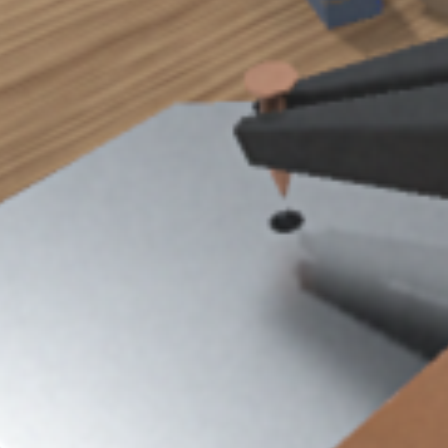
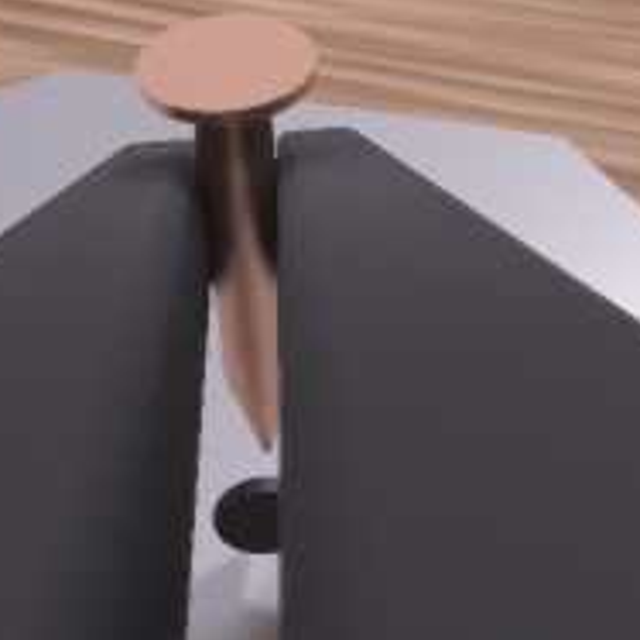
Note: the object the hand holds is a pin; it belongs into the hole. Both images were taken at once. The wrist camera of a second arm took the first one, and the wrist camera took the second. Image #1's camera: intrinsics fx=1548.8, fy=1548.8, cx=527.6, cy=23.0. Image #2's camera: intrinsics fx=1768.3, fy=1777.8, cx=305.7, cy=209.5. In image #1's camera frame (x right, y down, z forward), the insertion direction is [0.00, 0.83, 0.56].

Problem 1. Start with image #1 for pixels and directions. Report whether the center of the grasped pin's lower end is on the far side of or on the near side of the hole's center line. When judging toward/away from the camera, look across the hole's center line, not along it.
far side
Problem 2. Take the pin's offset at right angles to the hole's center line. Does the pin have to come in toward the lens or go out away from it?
in
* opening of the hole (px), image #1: [286, 221]
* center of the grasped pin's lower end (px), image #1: [284, 197]
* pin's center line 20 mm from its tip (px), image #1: [276, 125]
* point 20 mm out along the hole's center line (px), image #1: [278, 150]
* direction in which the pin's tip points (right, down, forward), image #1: [0.00, 0.83, 0.56]
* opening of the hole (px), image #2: [265, 514]
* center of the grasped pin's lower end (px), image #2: [267, 448]
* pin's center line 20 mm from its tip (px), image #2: [243, 225]
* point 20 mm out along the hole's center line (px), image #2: [242, 304]
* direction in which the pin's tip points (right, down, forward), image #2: [0.06, 0.80, 0.60]
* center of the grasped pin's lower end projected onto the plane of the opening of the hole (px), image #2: [273, 511]
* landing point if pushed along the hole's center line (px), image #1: [287, 219]
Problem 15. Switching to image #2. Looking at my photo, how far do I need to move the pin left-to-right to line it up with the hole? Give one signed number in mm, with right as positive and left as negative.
-1 mm
